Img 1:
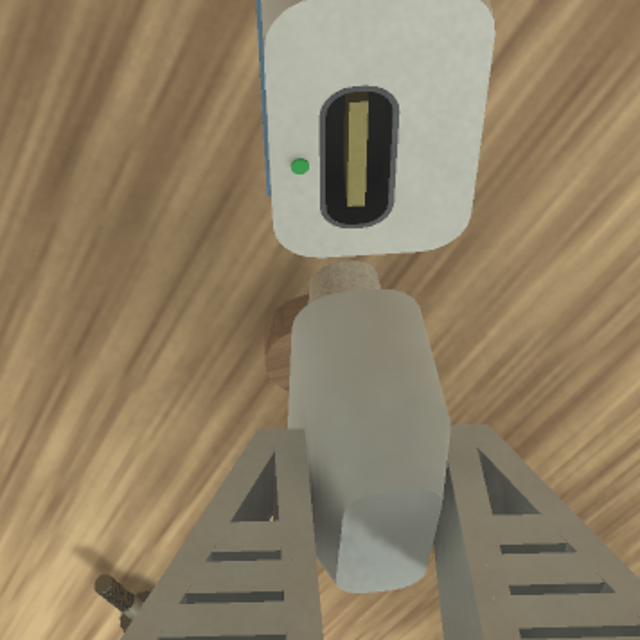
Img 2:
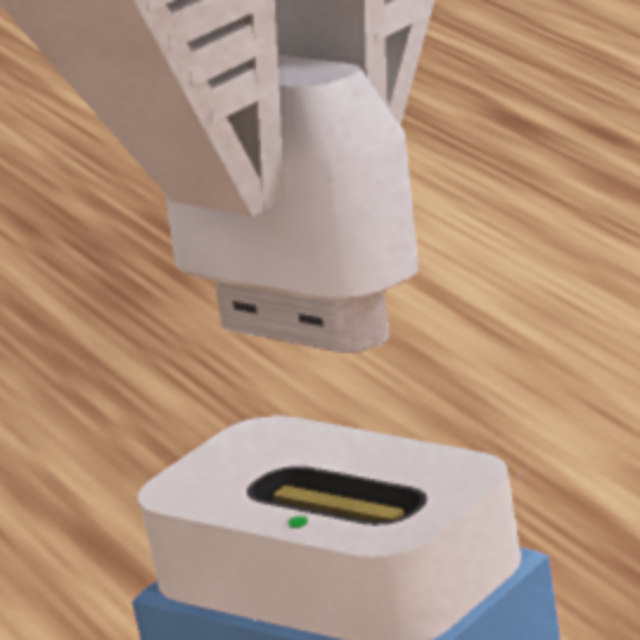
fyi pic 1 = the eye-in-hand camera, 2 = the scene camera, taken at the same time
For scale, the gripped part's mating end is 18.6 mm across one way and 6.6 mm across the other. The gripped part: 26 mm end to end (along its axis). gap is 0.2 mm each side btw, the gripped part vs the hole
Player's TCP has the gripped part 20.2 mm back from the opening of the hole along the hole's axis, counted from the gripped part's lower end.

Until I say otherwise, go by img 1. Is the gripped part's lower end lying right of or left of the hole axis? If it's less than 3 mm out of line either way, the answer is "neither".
Left

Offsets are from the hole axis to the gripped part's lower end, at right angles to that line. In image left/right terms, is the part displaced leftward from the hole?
Yes

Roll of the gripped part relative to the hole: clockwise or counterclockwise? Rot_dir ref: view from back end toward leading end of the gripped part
Clockwise

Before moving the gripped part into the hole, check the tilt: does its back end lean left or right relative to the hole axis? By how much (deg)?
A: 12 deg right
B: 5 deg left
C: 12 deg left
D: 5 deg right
D

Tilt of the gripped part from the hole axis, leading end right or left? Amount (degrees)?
Left, 5 deg

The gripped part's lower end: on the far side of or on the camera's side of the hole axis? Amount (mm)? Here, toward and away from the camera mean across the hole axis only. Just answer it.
Far side, 2.6 mm
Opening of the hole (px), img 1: [358, 161]
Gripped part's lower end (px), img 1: [339, 324]
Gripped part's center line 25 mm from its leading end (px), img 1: [385, 538]
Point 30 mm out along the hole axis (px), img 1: [385, 381]
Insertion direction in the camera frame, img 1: [-0.02, -0.81, 0.59]
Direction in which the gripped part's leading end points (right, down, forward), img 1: [-0.11, -0.80, 0.60]
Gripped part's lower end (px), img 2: [304, 331]
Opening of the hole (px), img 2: [336, 495]
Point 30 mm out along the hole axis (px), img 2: [284, 219]
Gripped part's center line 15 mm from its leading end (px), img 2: [285, 180]
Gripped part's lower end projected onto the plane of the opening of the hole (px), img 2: [338, 515]
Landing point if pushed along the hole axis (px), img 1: [325, 183]
